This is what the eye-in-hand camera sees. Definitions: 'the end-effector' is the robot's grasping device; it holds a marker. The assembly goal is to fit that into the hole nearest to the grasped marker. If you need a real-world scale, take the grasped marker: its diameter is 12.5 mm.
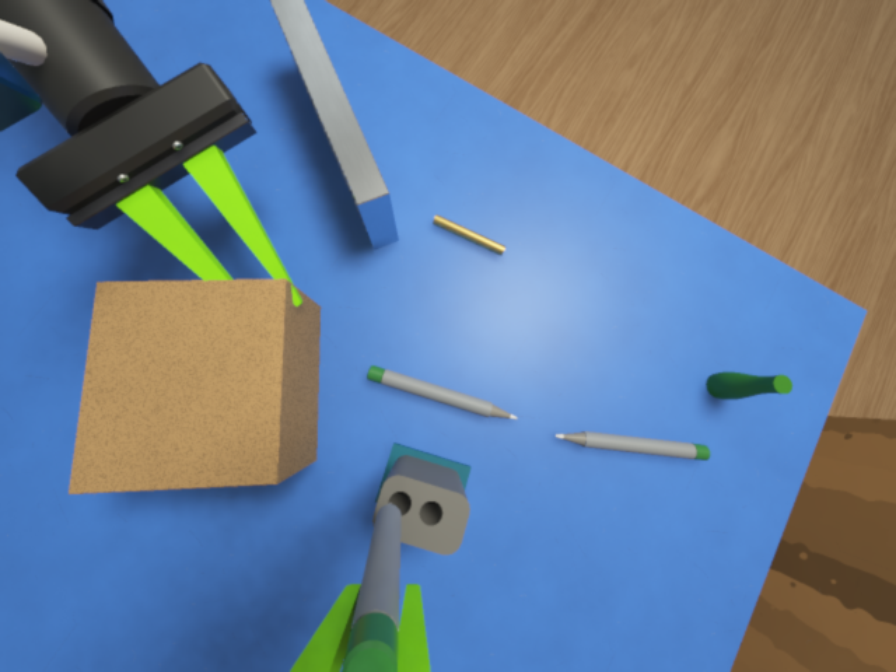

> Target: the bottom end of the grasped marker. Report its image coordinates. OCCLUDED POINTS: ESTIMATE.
(390, 503)
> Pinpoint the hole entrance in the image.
(399, 503)
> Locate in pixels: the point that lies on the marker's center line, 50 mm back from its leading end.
(386, 539)
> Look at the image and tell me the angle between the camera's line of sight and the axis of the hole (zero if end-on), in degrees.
17.0 degrees
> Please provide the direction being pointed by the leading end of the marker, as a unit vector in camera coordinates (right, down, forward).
[-0.12, 0.17, 0.98]
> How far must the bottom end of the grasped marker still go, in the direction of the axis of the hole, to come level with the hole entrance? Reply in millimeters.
0.2 mm
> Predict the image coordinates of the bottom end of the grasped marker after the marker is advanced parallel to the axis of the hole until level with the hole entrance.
(390, 503)
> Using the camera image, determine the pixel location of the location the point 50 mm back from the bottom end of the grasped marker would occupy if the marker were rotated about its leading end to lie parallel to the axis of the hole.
(377, 540)
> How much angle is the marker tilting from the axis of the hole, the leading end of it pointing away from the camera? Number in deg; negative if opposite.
1.4
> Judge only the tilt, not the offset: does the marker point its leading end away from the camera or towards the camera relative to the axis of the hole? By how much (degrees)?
Away, 1.4 degrees
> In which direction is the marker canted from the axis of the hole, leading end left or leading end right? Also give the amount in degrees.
Left, 3.9 degrees
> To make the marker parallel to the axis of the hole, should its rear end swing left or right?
Left
